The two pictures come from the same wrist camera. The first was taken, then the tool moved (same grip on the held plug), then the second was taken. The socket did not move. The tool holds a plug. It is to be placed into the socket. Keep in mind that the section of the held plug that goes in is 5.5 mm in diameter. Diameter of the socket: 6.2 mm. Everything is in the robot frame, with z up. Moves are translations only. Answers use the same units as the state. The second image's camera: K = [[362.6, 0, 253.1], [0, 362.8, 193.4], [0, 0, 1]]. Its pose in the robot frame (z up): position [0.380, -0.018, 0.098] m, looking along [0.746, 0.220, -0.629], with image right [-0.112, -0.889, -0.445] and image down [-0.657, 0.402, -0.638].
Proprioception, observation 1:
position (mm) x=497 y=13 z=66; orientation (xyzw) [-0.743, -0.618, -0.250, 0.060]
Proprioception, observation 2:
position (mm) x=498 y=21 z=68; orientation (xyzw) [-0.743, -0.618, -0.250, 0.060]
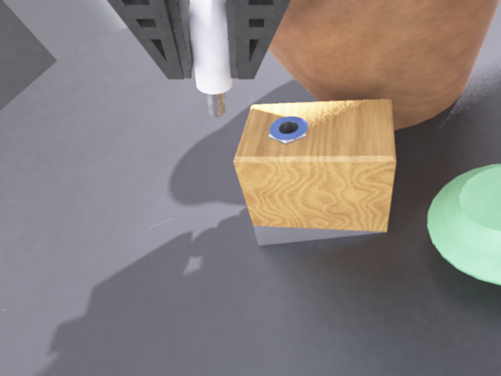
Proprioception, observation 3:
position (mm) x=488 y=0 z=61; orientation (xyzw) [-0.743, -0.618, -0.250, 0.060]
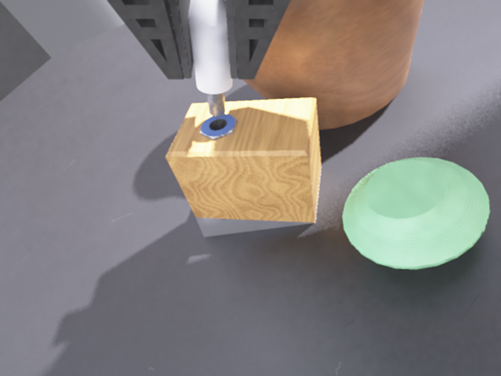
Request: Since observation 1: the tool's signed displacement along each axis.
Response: x=-9 y=-13 z=-5
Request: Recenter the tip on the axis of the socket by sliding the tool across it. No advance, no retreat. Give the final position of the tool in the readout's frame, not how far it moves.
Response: x=485 y=1 z=61
